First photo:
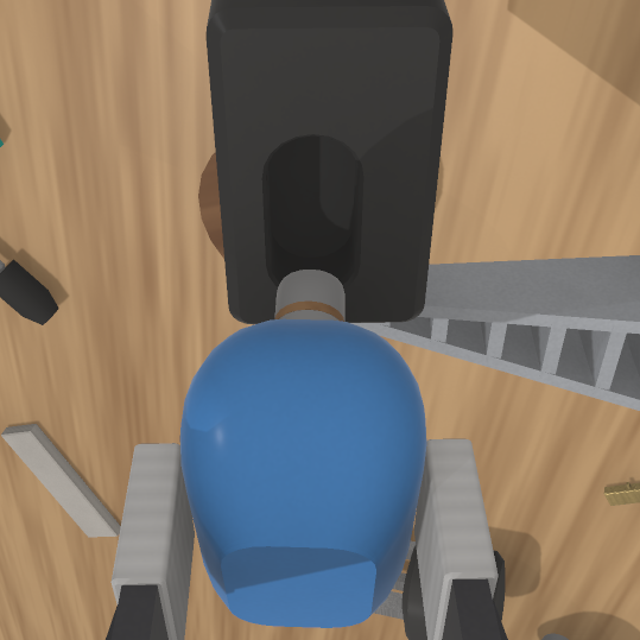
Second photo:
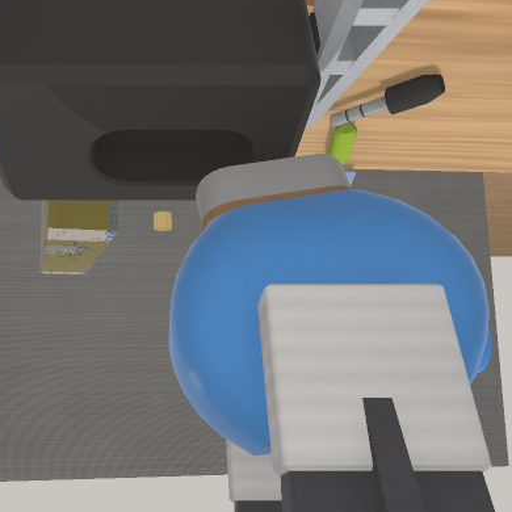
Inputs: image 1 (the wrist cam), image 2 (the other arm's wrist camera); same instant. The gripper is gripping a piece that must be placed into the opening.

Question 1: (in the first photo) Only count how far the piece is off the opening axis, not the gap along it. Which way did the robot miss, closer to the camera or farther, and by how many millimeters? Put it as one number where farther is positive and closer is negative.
+17.6 mm
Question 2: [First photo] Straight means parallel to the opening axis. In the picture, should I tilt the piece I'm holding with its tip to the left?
Yes
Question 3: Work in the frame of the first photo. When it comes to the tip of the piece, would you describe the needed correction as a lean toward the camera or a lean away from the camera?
Away
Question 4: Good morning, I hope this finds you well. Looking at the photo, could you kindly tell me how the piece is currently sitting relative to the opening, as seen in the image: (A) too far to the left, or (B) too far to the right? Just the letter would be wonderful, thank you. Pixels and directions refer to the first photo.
A
